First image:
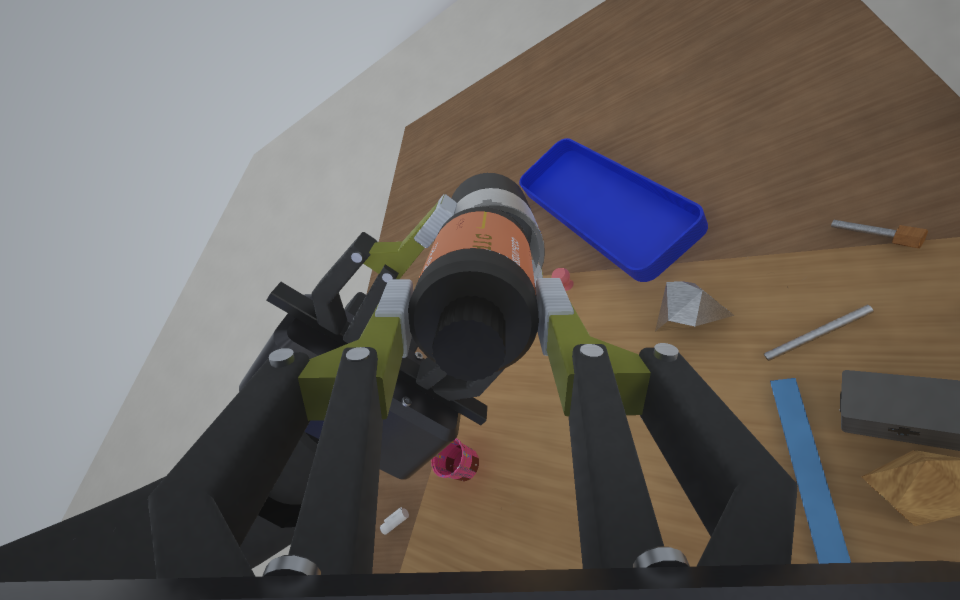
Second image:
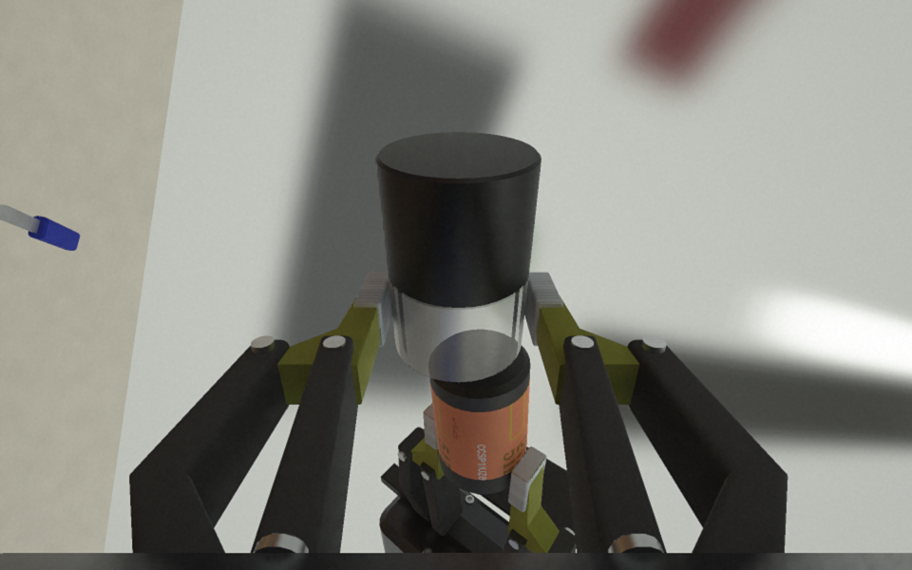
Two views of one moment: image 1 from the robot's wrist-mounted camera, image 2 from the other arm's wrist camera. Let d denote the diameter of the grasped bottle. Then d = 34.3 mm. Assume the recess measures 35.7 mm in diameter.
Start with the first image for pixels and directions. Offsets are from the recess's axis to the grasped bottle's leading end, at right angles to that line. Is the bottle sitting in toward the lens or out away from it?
in
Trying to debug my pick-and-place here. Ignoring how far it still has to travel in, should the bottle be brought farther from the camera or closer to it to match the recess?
Farther
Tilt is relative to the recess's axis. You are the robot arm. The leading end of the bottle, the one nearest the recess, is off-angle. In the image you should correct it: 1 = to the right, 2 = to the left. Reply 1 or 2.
2
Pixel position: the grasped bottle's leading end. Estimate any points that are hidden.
(482, 251)
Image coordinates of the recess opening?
(493, 255)
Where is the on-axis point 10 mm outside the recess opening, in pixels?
(494, 265)
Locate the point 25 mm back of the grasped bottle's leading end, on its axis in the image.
(478, 281)
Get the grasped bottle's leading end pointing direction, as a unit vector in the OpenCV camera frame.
[0.05, -0.46, 0.89]
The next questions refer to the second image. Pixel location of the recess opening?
(458, 336)
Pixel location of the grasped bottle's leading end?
(478, 356)
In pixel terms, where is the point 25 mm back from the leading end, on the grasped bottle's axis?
(480, 409)
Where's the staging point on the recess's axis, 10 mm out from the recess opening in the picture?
(458, 359)
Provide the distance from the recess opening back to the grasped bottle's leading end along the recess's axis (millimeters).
10
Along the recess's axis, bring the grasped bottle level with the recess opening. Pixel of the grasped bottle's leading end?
(479, 333)
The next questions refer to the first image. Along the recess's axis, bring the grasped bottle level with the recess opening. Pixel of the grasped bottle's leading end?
(481, 242)
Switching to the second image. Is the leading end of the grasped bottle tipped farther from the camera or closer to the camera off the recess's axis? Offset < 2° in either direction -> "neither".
farther
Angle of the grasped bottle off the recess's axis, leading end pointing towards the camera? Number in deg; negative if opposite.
-3
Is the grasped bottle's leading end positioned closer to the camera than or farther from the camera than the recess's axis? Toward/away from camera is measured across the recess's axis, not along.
farther
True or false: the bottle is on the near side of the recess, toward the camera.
False
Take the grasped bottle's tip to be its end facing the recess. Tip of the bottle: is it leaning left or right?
Left.
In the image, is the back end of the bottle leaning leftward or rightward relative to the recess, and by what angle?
Rightward, 3°
